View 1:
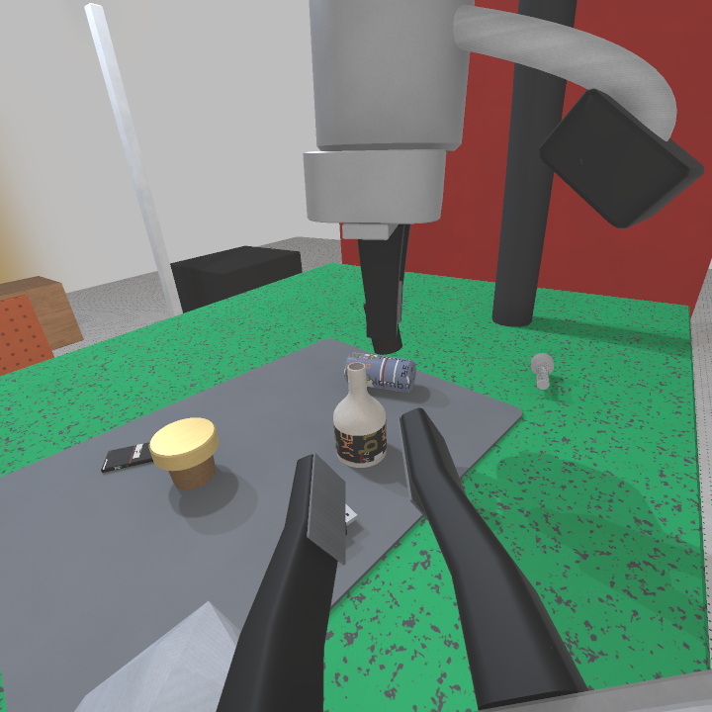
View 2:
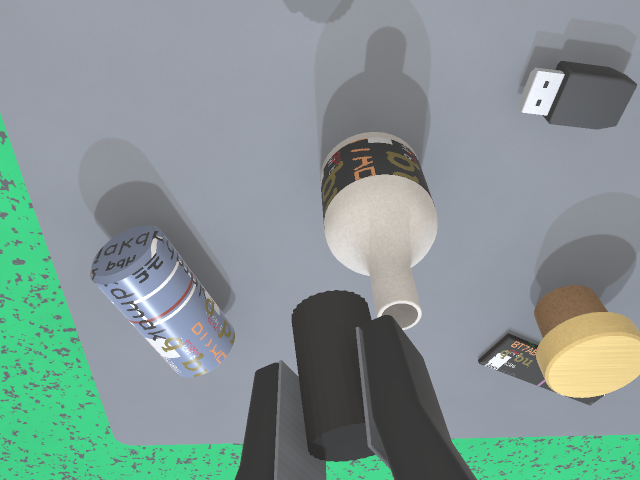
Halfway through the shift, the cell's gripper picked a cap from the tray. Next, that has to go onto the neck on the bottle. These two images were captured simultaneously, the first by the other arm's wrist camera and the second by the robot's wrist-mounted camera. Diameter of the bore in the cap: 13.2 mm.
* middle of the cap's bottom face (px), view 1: [388, 348]
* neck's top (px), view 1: [356, 366]
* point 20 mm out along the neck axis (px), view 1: [354, 337]
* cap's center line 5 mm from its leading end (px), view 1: [386, 341]
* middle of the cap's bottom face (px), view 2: [330, 313]
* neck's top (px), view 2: [399, 316]
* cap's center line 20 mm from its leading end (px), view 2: [344, 391]
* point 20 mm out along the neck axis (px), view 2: [412, 379]
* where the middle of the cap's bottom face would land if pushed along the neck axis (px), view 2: [328, 288]
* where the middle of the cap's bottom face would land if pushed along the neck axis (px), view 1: [388, 360]
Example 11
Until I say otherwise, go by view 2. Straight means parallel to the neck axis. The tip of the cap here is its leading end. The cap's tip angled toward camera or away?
toward
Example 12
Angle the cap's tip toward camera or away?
away
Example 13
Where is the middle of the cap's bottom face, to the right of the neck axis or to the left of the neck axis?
left
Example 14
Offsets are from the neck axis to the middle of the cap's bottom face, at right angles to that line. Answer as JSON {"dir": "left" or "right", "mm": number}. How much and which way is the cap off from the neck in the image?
{"dir": "left", "mm": 17.1}
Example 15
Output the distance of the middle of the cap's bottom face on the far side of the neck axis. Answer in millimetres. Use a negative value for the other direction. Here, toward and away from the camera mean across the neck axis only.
-13.8
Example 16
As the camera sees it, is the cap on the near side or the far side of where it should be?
the near side
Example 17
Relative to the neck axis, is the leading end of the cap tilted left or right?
left
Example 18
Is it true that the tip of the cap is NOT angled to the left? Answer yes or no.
no
